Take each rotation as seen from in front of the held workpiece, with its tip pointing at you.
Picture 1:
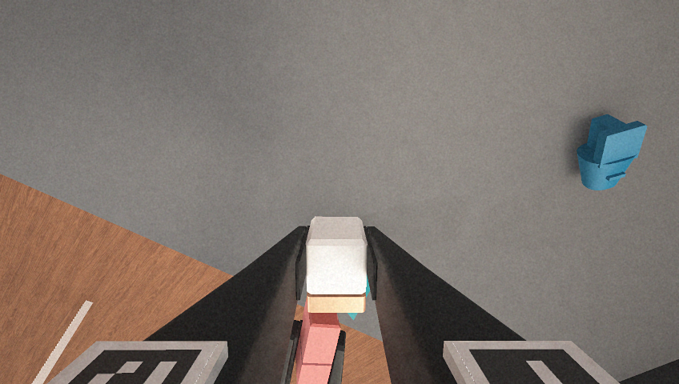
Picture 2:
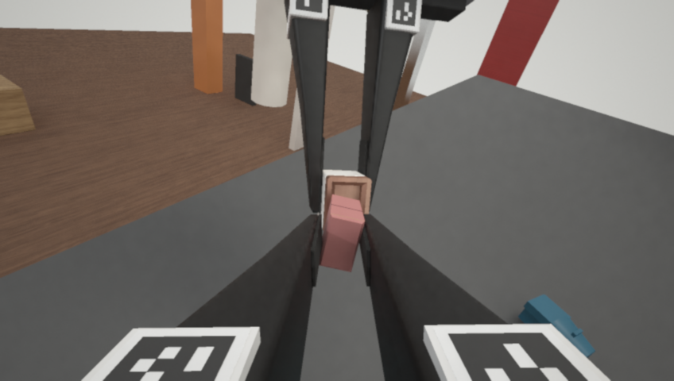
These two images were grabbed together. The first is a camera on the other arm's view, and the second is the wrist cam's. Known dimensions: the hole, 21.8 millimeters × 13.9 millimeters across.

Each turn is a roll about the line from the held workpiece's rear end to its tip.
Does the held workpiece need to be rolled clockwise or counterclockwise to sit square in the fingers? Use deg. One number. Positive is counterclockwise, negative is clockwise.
-14

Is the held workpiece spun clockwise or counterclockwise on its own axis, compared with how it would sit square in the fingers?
Counterclockwise
